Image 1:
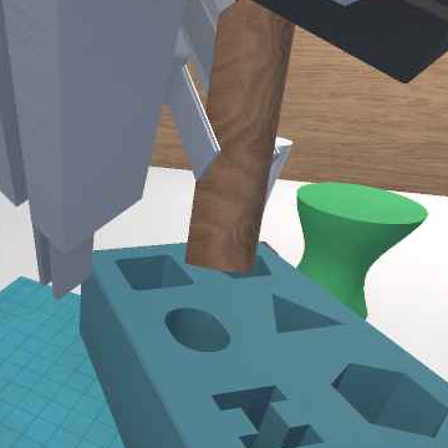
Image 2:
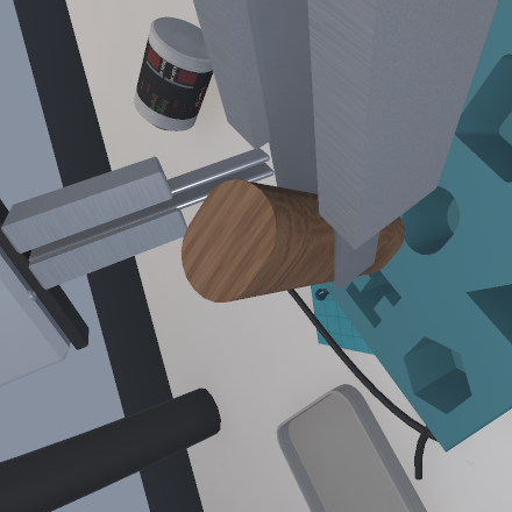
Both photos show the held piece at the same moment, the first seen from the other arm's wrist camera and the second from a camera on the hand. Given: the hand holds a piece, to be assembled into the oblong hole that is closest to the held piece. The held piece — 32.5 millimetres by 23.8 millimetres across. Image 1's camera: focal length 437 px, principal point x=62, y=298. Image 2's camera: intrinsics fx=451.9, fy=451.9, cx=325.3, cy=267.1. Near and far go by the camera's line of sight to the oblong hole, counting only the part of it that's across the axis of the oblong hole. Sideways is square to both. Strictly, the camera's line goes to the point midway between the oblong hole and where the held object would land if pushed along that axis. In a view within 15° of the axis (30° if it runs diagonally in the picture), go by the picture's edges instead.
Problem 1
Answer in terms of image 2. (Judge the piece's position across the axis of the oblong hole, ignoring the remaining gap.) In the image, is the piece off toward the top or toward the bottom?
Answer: Bottom
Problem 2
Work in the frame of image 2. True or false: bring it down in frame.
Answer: False
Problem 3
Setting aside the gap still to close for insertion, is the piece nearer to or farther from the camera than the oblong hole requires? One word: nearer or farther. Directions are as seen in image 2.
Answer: farther
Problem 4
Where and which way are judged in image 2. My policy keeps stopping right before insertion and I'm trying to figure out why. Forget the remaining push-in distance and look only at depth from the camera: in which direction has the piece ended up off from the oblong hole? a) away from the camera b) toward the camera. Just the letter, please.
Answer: a
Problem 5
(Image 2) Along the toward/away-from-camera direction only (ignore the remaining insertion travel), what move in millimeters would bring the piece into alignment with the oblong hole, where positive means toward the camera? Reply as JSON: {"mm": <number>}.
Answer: {"mm": 4.6}
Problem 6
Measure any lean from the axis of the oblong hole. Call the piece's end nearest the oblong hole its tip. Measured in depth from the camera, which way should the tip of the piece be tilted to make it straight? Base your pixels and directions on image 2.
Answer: Toward the camera
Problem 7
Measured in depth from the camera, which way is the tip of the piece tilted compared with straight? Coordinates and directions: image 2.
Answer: Away from the camera
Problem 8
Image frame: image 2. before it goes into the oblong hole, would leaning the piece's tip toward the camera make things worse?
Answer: no
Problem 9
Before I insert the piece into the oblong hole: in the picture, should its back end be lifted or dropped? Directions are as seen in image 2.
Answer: Dropped
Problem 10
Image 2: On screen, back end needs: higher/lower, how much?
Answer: Lower, 4°
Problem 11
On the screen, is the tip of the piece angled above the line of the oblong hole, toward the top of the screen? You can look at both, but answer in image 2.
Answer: No
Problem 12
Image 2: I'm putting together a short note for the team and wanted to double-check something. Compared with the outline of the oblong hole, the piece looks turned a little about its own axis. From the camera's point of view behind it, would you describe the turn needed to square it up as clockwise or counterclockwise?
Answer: Clockwise
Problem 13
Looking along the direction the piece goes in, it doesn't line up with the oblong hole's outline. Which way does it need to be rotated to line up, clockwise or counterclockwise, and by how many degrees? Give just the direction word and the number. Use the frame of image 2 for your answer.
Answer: clockwise 3
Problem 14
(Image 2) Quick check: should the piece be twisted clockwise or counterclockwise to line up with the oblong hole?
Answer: clockwise
